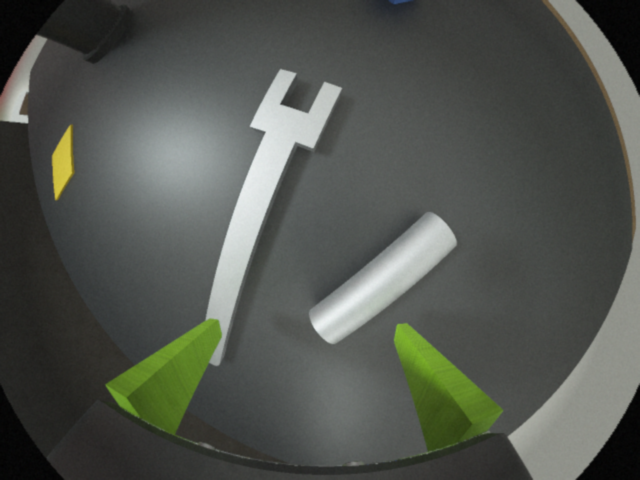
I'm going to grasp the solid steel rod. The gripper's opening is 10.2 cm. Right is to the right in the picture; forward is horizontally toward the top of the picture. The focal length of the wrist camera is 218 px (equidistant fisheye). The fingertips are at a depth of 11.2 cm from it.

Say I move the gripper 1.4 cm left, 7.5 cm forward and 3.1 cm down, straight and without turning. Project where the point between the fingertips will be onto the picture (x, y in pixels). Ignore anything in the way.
[285, 195]

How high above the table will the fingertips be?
0.4 cm

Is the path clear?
No.

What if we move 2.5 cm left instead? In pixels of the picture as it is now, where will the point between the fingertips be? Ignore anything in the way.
[261, 332]

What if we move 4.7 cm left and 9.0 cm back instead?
[251, 414]
